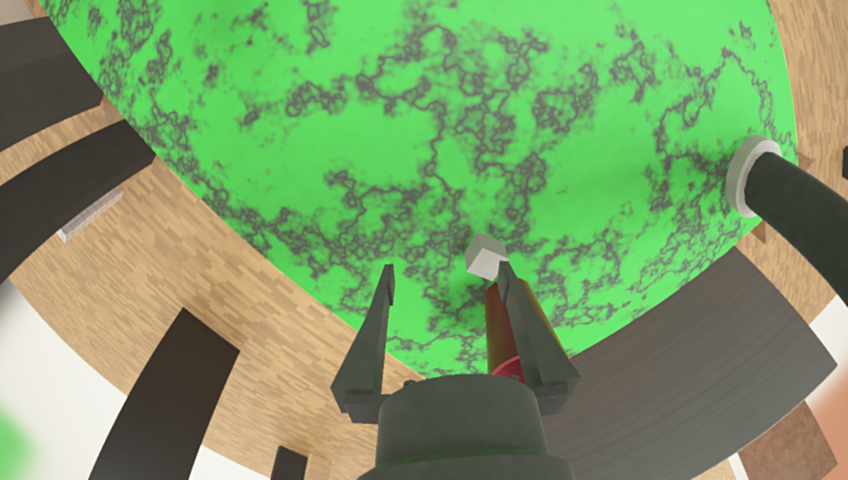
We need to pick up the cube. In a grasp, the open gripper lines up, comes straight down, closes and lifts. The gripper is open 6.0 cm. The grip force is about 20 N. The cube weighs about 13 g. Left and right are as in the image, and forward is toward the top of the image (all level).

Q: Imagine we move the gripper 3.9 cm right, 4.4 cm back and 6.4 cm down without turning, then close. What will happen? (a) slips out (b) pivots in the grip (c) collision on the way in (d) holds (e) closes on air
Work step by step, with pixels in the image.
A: Open fingertips: [451, 267] and [522, 265]
Their height above the table: 1.7 cm
Way in: clear.
The fingers overlap it by 0.8 cm from their tips.
Width at the pads: 2.9 cm
Once gripped, the pads press on it about 10° from head-on.
Weight: about 13 g
Center of mass: [485, 256], 0.7 cm horizontally from the middle of where it's gripped
The pads can hold that.
Answer: d
